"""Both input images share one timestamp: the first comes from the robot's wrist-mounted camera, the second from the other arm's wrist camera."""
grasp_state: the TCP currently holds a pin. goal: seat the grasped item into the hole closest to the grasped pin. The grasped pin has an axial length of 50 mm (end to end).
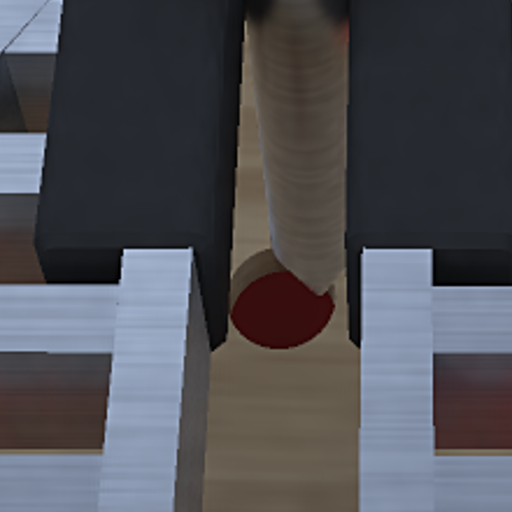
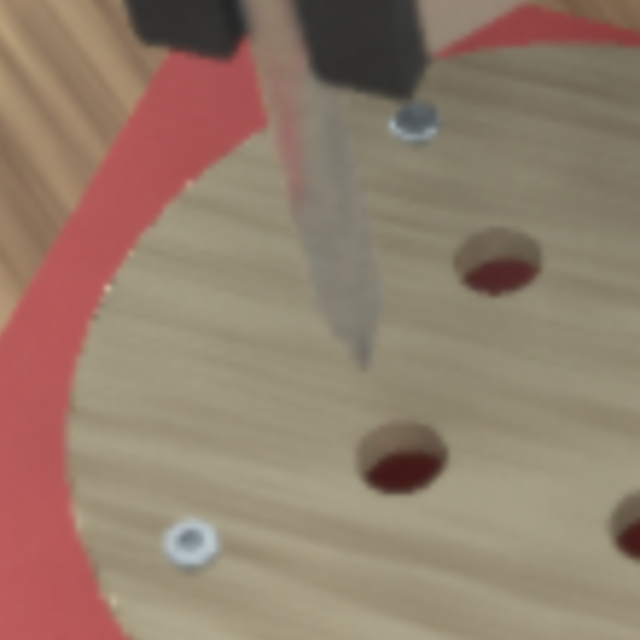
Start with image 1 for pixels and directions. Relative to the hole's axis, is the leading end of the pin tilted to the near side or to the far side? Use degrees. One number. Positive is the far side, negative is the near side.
1
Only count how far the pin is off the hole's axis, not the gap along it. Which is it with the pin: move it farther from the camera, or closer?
Move it farther from the camera, 3.1 mm.
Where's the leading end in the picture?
(319, 289)
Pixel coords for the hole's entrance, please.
(281, 297)
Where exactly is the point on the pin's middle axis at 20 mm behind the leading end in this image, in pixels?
(309, 147)
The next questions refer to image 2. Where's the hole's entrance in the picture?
(400, 457)
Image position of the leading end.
(364, 367)
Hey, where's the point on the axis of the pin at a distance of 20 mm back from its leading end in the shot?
(324, 189)
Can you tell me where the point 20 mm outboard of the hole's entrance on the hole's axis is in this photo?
(362, 296)
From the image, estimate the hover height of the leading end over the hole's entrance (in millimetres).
7.3 mm
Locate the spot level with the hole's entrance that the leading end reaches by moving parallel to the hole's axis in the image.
(378, 423)
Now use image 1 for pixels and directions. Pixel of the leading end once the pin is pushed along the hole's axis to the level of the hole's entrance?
(322, 335)
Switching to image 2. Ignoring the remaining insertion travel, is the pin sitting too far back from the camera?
Yes.
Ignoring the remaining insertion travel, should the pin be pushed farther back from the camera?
No.
